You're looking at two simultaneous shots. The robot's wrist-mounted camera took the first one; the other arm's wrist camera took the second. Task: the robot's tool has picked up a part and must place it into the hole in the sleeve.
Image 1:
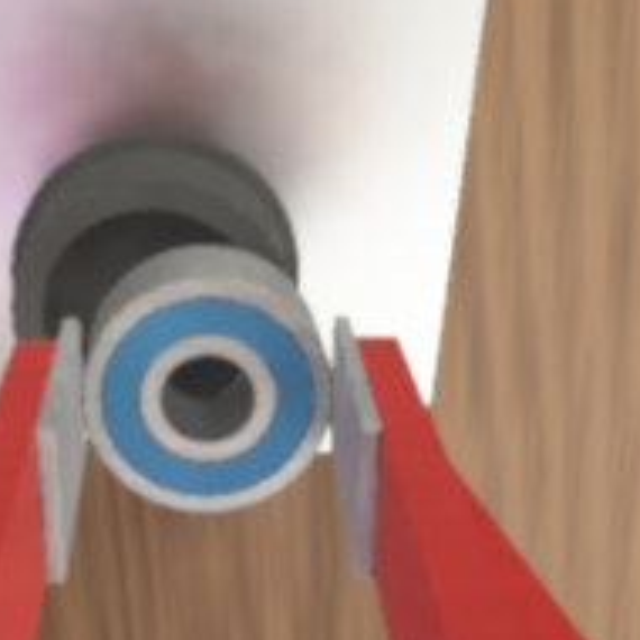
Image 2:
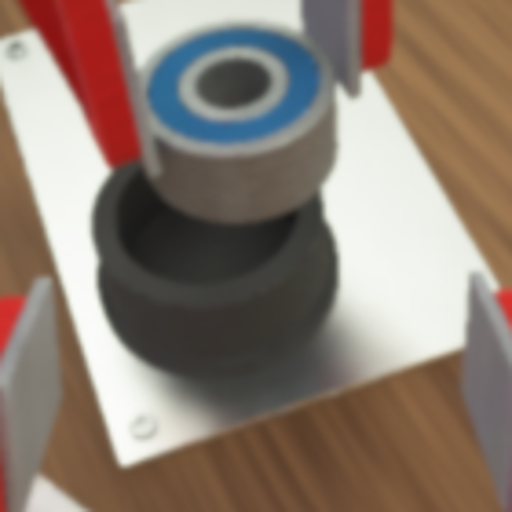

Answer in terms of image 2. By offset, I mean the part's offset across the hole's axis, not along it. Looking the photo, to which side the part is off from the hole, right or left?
Right

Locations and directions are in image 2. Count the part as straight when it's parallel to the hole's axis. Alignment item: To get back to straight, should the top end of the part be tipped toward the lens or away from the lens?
The top end should be tipped 4° toward the lens.

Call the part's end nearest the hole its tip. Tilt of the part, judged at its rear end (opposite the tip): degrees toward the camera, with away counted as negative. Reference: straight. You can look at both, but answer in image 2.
-4°
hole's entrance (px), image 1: (152, 315)
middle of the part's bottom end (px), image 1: (204, 358)
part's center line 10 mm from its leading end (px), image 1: (207, 386)
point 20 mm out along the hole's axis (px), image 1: (146, 376)
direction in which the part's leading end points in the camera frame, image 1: [-0.02, -0.33, 0.94]
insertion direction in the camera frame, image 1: [0.00, -0.39, 0.92]
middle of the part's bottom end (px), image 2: (242, 151)
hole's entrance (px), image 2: (206, 209)
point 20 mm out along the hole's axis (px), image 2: (190, 125)
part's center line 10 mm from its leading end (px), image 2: (236, 103)
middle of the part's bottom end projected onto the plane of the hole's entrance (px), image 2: (249, 199)
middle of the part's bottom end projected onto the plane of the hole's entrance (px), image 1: (204, 323)
